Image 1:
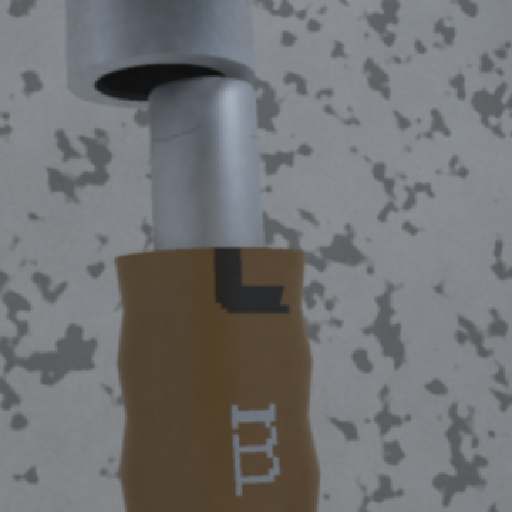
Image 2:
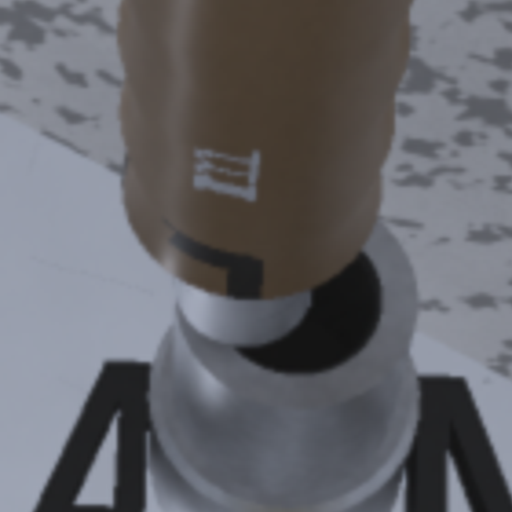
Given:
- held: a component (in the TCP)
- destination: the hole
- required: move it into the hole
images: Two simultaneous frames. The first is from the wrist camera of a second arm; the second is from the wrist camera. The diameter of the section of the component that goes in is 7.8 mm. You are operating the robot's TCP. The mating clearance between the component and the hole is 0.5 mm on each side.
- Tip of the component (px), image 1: [201, 91]
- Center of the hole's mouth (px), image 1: [160, 83]
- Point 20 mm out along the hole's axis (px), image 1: [170, 364]
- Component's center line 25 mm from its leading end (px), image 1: [217, 448]
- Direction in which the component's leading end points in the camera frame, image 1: [-0.02, -0.98, 0.19]
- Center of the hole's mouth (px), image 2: [296, 296]
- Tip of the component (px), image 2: [243, 286]
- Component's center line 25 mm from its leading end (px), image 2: [262, 47]
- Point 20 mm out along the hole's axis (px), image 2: [319, 115]
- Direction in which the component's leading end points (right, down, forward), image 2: [-0.01, 0.48, 0.88]
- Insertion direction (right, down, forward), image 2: [-0.01, 0.48, 0.88]
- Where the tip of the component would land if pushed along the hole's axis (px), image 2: [243, 290]
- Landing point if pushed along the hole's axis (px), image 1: [201, 84]
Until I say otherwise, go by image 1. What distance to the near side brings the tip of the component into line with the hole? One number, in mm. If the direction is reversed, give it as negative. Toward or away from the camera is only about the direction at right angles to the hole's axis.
+1
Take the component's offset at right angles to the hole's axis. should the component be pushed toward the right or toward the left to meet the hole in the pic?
toward the left
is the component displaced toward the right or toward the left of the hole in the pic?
toward the right
